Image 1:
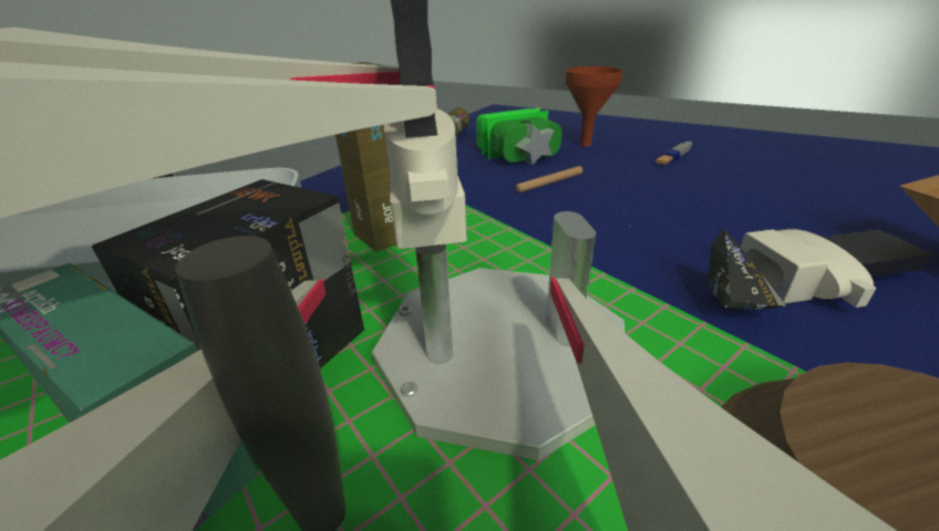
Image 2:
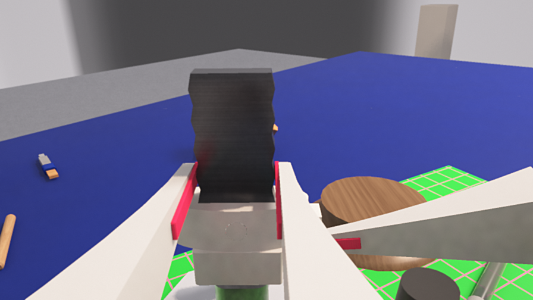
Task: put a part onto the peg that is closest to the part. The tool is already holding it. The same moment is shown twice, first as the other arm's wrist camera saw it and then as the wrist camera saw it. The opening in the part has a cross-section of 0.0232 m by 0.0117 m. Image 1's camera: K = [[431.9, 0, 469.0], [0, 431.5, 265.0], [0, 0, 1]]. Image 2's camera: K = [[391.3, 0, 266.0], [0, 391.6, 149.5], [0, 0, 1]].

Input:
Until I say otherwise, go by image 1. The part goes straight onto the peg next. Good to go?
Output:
Yes. It's lined up and straight, so guide it straight on.
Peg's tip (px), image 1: [429, 238]
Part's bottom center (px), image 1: [428, 222]
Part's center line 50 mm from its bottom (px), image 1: [412, 50]
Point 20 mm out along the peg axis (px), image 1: [424, 181]
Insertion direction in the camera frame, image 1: [0.03, 0.85, 0.53]
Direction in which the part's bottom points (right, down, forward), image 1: [0.03, 0.85, 0.53]
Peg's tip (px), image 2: [241, 279]
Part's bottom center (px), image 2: [240, 266]
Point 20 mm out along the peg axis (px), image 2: [239, 237]
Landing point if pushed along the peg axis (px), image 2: [241, 279]
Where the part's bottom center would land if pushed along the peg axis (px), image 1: [429, 238]
